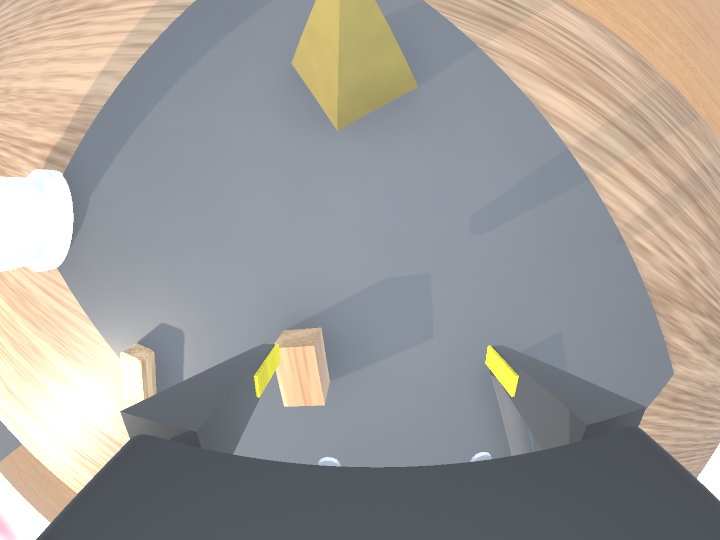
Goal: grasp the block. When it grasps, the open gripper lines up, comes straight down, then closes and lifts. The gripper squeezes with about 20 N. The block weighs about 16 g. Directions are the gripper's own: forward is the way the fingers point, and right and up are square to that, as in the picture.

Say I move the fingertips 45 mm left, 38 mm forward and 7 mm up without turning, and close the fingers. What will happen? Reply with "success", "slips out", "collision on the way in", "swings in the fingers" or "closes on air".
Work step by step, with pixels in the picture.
Open fingertips: (225, 313) and (389, 318)
Their height above the table: 9 mm
Way in: clear.
Between the pads: nothing. They close 5 mm to the side of it.
Answer: closes on air

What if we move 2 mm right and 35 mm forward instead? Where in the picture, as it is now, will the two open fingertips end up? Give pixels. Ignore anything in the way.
(297, 329) and (468, 330)

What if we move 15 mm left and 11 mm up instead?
(249, 330) and (461, 334)

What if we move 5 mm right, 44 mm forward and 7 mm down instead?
(306, 334) and (468, 335)

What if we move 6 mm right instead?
(292, 354) and (497, 353)
